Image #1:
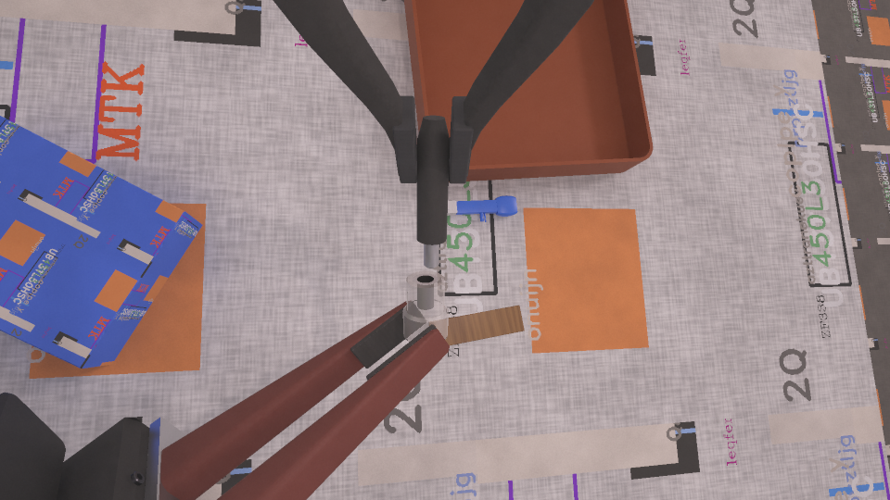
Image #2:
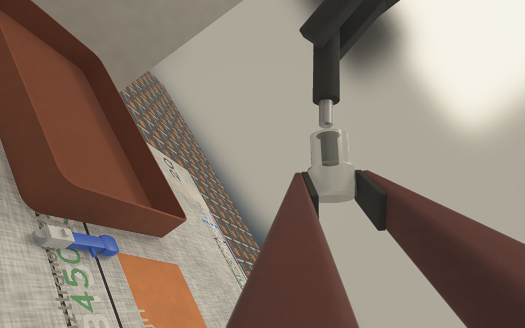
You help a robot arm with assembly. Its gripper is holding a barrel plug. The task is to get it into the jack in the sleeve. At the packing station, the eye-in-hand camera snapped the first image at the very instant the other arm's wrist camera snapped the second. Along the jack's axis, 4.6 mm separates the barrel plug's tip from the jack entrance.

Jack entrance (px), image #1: (425, 279)
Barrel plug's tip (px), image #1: (431, 266)
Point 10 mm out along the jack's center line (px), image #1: (425, 253)
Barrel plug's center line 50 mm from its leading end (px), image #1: (433, 126)
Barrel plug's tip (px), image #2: (325, 126)
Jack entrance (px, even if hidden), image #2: (328, 135)
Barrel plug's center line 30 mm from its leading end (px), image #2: (326, 57)
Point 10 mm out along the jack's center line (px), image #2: (326, 111)
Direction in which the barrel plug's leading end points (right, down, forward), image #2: [-0.06, 0.96, -0.28]
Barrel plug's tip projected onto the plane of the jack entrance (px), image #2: (326, 138)
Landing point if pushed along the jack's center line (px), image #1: (431, 277)
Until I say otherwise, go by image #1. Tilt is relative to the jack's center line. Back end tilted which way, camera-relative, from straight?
Toward the camera.
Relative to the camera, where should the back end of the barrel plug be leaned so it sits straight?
Away from the camera
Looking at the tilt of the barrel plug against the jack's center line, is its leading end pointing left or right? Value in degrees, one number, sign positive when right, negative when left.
-1
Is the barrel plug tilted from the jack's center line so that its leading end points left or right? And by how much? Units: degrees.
Left, 1 degree
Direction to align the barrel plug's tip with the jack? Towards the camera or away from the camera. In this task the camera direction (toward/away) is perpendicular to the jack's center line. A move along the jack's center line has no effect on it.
Towards
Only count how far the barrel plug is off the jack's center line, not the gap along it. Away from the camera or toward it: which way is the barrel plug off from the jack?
away
